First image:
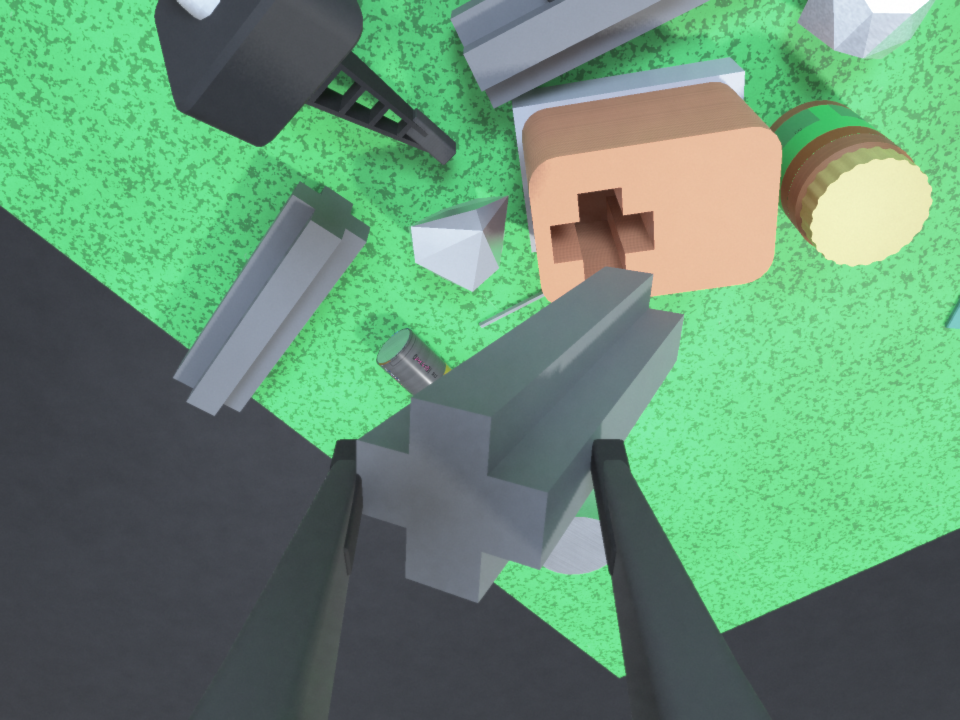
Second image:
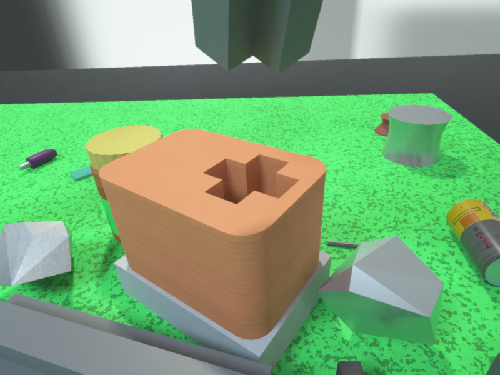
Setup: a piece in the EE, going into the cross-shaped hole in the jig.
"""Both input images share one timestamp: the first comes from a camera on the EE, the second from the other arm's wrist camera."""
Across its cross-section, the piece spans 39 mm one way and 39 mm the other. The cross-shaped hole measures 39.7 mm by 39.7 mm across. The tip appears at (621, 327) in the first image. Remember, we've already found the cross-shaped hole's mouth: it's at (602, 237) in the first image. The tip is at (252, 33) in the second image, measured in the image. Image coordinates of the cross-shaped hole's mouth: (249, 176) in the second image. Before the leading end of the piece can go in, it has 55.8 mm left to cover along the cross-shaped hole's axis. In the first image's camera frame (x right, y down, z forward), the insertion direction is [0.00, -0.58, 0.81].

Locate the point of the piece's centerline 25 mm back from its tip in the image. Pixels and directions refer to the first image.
(601, 347)
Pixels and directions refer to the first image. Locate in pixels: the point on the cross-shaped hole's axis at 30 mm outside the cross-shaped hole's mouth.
(613, 275)
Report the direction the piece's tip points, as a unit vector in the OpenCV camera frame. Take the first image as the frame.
[0.42, -0.29, 0.86]
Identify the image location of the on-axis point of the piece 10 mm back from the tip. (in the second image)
(255, 6)
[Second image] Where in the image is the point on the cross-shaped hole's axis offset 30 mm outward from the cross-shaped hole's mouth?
(245, 108)
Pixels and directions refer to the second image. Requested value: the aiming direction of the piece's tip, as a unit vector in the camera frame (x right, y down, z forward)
[-0.07, 0.49, 0.87]
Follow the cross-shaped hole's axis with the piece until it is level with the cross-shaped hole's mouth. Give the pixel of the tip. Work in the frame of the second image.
(258, 172)
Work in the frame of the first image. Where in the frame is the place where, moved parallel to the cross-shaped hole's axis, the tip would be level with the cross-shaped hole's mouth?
(599, 249)
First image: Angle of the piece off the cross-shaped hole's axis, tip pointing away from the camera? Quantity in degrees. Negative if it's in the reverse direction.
24
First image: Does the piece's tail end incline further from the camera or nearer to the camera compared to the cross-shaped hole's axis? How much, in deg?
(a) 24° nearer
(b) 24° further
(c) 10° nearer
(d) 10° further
a
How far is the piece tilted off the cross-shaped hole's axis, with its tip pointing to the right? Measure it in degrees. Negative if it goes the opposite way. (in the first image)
18
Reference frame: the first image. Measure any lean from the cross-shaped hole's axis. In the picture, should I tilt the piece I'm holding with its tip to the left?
Yes
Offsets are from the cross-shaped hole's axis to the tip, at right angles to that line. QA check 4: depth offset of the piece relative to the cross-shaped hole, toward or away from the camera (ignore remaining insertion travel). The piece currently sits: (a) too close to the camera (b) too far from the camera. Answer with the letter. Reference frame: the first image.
b
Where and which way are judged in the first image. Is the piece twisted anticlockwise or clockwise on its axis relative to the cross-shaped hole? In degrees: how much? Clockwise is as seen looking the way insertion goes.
9° clockwise
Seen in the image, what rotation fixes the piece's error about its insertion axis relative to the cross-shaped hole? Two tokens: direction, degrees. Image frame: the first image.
anticlockwise 9
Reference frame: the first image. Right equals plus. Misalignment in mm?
-2.3 mm
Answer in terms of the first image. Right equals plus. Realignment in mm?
2.3 mm
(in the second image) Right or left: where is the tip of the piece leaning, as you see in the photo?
left
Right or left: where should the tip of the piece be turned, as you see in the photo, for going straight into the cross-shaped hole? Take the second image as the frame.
right
